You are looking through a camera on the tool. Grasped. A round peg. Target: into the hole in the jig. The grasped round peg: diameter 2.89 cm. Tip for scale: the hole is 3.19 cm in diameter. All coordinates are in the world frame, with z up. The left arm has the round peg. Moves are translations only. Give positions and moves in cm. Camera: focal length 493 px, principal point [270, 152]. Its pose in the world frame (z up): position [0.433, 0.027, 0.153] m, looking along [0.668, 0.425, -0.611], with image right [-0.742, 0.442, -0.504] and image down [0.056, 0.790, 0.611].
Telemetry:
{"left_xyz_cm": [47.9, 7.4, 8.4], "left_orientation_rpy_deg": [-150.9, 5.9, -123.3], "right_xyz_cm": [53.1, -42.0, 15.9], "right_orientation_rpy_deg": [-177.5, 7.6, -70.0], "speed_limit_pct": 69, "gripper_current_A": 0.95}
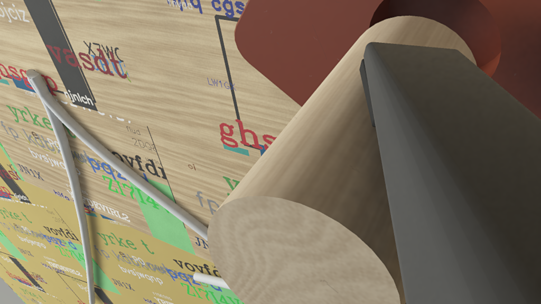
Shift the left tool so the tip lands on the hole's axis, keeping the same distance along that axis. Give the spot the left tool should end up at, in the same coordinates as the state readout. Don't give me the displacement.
[47.9, 7.4, 8.4]
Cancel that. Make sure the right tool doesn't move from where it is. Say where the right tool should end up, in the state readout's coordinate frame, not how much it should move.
[53.1, -42.0, 15.9]
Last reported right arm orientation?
[-177.5, 7.6, -70.0]
